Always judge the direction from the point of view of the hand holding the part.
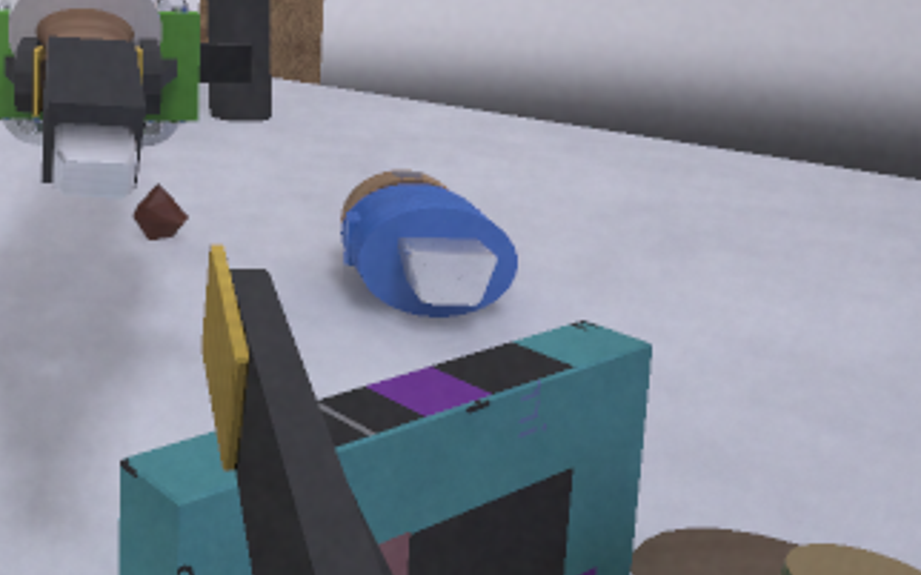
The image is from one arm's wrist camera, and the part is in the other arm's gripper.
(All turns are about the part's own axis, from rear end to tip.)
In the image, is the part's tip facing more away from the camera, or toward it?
toward
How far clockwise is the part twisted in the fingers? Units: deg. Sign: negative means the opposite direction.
-5
